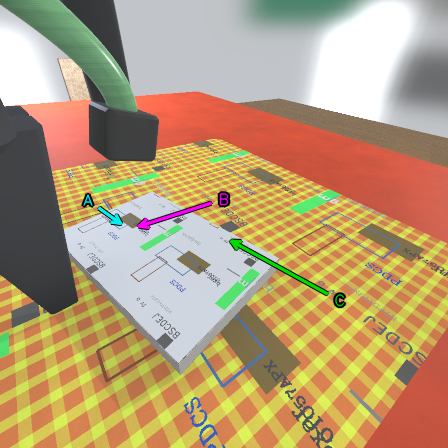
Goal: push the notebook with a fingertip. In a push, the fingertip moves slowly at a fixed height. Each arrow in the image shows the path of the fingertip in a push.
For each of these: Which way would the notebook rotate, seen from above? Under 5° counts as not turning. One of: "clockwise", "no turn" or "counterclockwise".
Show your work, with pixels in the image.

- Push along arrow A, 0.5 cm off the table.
Center of mass: (161, 252)
Path: (99, 208) to (120, 223)
Looking along the push, its line passes 0.1 cm left of the center of mass.
That leaves almost no lever to turn it.
Answer: no turn
